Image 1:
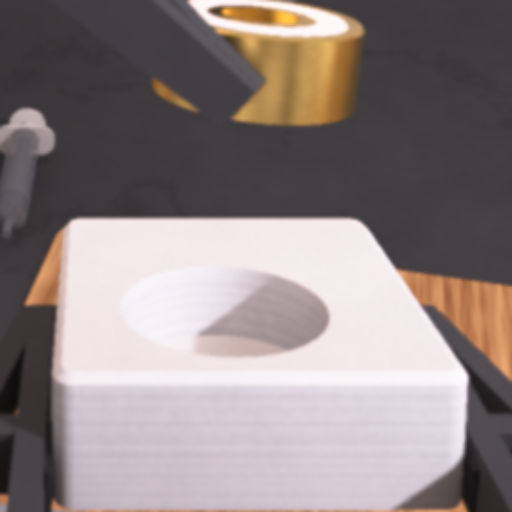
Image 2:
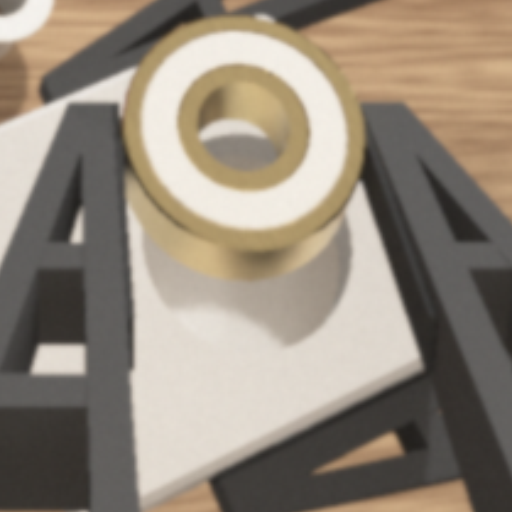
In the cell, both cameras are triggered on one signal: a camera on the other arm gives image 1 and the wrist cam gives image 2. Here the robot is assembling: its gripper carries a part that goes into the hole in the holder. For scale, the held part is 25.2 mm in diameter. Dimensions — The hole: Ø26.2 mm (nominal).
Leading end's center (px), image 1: [252, 93]
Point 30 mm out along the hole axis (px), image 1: [228, 75]
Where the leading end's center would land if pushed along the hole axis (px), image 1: [248, 297]

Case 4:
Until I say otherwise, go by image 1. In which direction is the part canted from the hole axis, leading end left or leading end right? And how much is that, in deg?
Left, 5°

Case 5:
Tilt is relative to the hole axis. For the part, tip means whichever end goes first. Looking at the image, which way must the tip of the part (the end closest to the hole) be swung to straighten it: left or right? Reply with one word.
right
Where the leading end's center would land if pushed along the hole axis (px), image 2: [212, 222]
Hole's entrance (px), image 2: [246, 238]
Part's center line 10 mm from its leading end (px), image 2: [243, 126]

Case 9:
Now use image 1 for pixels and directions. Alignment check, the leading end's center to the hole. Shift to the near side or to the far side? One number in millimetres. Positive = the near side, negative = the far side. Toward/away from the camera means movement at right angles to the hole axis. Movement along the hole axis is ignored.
+3.4

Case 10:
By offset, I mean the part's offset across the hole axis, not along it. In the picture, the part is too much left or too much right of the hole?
Too much right

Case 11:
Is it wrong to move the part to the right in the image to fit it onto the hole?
Yes
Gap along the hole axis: 26.9 mm

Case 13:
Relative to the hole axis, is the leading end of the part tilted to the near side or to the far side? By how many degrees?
Far side, 1°
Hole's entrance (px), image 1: [224, 307]
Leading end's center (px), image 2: [234, 161]
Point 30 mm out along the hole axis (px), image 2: [277, 172]
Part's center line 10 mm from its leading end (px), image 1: [261, 16]
